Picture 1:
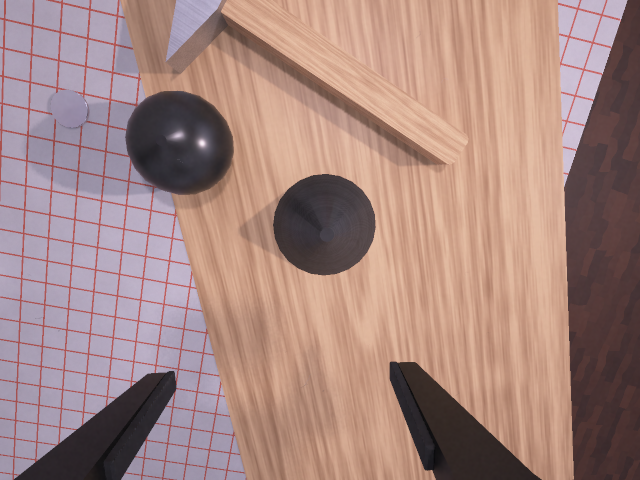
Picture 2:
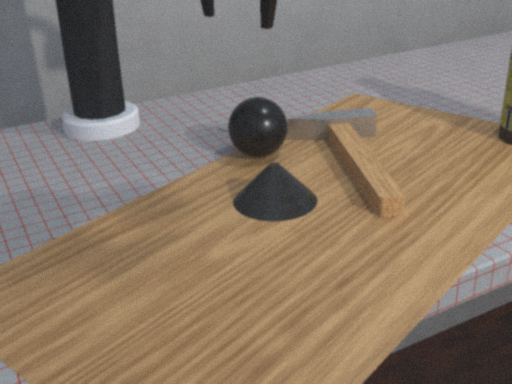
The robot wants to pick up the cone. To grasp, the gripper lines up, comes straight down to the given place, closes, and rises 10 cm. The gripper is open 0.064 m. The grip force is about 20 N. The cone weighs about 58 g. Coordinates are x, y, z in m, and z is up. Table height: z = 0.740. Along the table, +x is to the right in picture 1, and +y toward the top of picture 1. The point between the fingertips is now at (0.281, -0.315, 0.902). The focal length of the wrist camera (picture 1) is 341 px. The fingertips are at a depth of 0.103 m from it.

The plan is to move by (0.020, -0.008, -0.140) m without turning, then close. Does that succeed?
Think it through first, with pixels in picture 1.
Open fingertips: (281, 270) and (371, 267)
Their height above the table: 0.021 m
Way in: clear.
Between the pads: nothing. They close 0.006 m to the side of it.
Answer: No

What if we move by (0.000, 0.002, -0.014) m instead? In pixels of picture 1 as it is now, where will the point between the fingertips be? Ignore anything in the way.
(286, 343)
